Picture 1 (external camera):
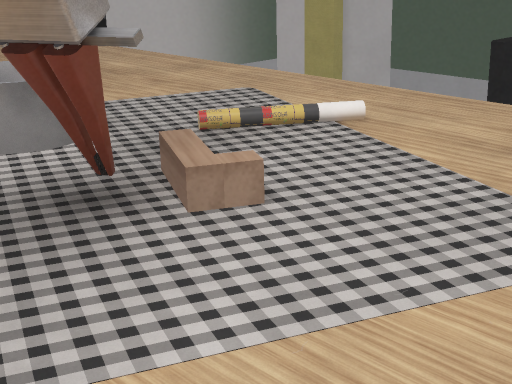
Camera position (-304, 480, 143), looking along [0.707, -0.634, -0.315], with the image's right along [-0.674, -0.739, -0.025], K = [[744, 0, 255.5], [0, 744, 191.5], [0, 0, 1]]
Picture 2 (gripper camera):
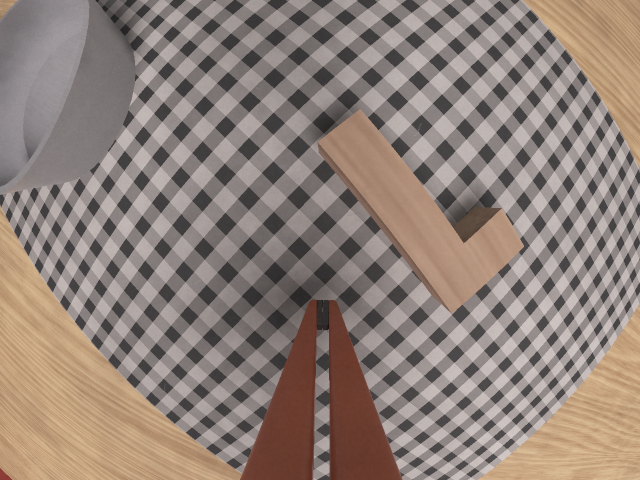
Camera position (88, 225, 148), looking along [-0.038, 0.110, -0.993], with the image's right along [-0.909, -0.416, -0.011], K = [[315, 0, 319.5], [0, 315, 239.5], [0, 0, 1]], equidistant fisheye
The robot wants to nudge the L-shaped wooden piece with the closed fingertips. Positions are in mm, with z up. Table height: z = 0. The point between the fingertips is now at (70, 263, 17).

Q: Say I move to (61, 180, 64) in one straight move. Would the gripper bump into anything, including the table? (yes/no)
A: no

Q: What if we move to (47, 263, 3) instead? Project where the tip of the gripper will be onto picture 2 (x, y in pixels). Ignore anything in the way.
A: (366, 312)
